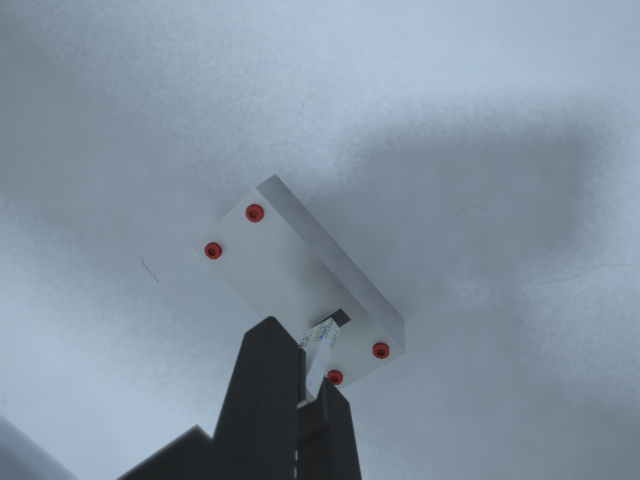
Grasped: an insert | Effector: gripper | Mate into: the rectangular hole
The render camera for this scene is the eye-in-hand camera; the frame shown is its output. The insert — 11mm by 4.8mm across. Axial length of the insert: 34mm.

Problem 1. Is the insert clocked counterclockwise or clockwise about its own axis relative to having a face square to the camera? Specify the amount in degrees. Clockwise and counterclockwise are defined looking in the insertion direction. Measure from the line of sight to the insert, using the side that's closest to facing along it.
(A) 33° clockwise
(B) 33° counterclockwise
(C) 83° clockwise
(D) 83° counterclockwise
A

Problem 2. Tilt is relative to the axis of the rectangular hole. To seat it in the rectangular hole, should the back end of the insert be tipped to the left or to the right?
right

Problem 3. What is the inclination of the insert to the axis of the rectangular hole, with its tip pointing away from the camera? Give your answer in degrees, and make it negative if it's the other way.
6

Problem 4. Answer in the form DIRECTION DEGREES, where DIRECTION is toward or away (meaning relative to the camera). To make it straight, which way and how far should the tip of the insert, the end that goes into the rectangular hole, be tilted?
toward 6

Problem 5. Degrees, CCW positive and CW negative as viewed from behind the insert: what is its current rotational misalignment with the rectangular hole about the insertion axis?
-5°

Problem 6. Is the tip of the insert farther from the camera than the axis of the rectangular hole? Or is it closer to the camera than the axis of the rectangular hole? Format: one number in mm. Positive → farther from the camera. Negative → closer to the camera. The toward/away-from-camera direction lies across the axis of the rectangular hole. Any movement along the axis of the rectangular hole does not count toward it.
2.5
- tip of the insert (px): [322, 330]
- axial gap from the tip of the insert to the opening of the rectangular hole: 2.3 mm
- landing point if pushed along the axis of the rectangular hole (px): [323, 326]
